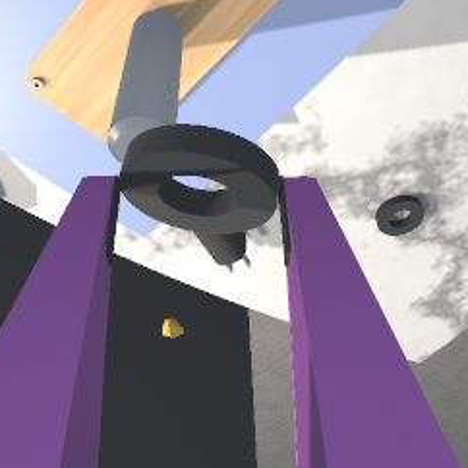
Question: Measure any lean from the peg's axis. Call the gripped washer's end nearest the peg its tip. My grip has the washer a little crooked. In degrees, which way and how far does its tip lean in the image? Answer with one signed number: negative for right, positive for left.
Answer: -7.6°
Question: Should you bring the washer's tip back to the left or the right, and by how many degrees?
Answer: The left, 7.6°
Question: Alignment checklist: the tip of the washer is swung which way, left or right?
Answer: right
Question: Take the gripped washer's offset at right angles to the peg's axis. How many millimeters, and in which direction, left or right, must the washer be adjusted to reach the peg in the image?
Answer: 14.4 mm, left
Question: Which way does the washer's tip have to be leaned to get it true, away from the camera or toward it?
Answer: Away
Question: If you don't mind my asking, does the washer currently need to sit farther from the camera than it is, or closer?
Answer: farther
